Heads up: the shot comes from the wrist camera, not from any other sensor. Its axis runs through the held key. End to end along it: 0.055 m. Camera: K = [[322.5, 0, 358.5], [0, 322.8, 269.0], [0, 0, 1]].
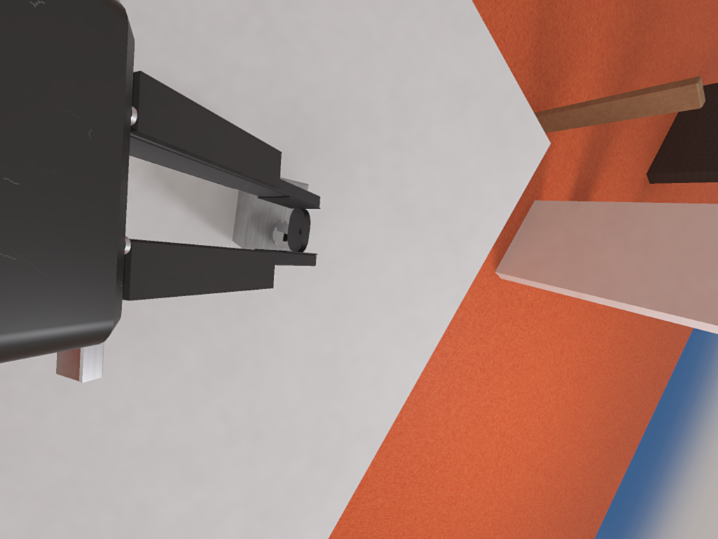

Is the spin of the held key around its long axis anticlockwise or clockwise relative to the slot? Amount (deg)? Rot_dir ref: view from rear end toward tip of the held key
anticlockwise, 2 deg
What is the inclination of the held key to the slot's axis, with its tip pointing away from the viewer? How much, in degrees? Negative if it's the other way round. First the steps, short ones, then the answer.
If it were straight, the held key would be seen about 17° from end-on
It's seen about 18° from end-on
Its rear end leans 18 - 17 = 1° away from the viewer, so its tip points toward the viewer
So: -1
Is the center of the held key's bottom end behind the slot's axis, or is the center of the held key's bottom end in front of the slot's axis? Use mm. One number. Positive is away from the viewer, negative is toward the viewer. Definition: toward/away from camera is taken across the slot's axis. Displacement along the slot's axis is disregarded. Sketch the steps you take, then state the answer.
Tip at [278, 224], slot at [285, 235]
Gap along the axis ≈ 8.3 mm
Pushed straight in, it lands at [275, 223]
Its miss has a component of 13.6 px toward the viewer
Scale that way ≈ 1.28 px/mm
Offset = 13.6 / 1.28 = 10.6 mm
So: -10.6
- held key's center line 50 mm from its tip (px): [303, 231]
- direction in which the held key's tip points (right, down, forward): [-0.52, -0.20, 0.83]
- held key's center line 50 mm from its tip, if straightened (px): [301, 231]
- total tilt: 2 deg
